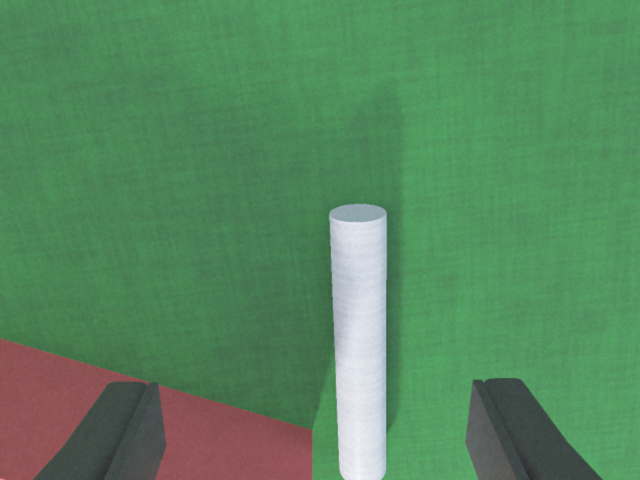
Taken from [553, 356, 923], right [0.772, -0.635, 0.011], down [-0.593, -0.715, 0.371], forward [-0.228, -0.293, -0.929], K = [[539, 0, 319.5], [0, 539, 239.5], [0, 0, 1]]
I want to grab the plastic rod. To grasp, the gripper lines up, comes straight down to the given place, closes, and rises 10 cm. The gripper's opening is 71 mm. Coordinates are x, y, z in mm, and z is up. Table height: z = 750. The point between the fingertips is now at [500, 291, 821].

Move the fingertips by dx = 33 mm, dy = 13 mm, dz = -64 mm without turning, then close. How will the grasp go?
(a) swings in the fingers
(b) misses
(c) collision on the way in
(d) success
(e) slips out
d

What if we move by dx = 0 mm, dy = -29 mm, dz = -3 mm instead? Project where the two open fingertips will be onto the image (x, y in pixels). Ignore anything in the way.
[248, 477] and [528, 474]
